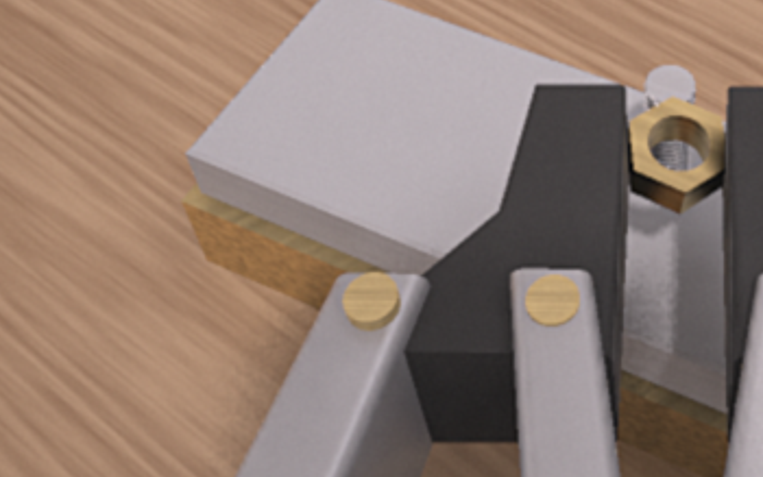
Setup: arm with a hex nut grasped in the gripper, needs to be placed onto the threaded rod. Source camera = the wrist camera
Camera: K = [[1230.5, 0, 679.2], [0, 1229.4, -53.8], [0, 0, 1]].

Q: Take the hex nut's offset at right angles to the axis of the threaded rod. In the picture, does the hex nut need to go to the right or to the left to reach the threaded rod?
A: It needs to go to the left.
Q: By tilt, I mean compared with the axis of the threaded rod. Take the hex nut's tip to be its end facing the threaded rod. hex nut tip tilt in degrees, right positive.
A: -5
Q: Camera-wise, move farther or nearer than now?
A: Farther
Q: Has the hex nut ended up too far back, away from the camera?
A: No
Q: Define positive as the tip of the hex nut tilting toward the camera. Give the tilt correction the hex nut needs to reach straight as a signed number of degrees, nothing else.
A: 6
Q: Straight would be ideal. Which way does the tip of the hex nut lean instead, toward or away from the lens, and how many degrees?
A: Away from the lens, 6°
